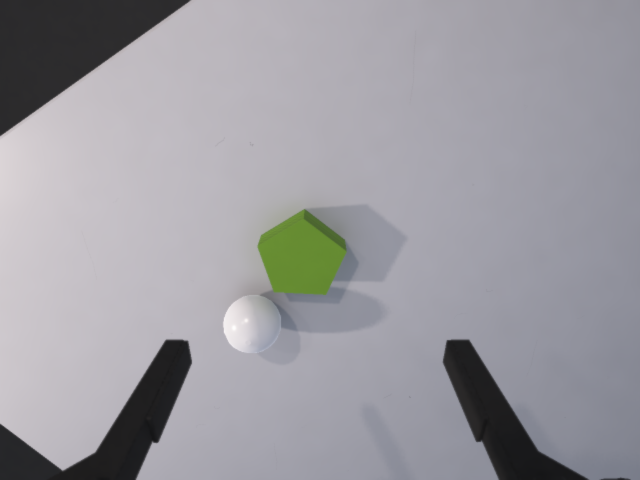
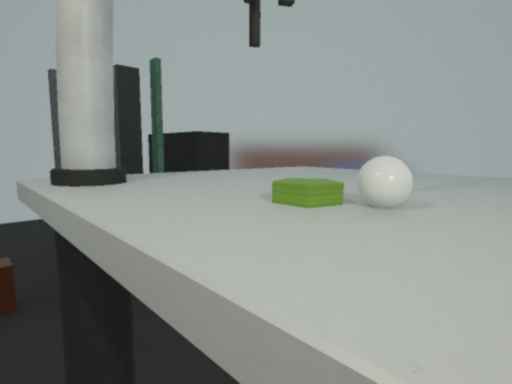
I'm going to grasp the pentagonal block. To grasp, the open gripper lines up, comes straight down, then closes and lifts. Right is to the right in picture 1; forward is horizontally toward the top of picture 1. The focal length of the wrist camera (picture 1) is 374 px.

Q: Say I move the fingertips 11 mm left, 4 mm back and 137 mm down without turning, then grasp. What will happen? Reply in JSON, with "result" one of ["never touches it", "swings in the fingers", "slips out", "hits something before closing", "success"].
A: {"result": "slips out"}

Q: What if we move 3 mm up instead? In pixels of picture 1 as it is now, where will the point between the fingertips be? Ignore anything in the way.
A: (317, 356)

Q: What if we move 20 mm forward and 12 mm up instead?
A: (317, 325)

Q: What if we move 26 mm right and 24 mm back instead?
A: (388, 402)

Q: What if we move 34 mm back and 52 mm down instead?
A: (317, 331)

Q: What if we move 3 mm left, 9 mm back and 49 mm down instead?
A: (311, 293)

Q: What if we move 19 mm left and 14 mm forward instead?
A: (257, 317)
